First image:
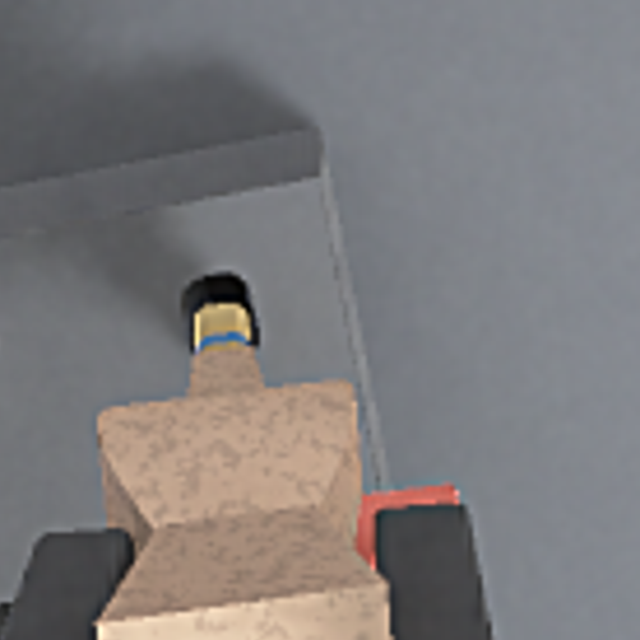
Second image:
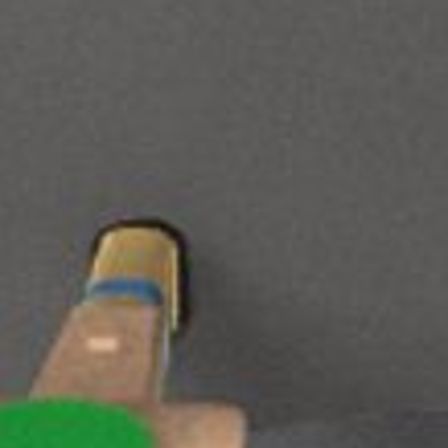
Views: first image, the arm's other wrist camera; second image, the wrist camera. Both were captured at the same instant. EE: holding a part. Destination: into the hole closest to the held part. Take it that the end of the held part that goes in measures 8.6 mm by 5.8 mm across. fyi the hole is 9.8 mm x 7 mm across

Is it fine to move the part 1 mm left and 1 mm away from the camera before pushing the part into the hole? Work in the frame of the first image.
Not yet. That move goes the wrong way. Tilt the part's tail end 5° left and 2° away from the camera, pivoting on its tip. Twist it 6° counterclockwise, as seen from its tail end. Move the part 1 mm left and 1 mm toward the camera. Then guide it straight in.
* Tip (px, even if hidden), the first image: (222, 335)
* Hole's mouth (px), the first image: (220, 318)
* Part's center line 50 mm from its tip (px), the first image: (240, 554)
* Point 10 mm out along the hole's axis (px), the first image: (213, 351)
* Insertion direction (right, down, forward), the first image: [-0.04, -0.15, 0.99]
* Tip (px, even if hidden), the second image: (141, 269)
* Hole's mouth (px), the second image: (143, 283)
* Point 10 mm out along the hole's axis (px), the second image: (144, 335)
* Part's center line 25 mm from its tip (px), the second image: (105, 418)
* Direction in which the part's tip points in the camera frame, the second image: [0.07, -0.25, 0.97]
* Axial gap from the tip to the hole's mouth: 1 mm
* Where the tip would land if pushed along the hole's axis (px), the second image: (141, 264)
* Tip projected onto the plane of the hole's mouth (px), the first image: (222, 332)
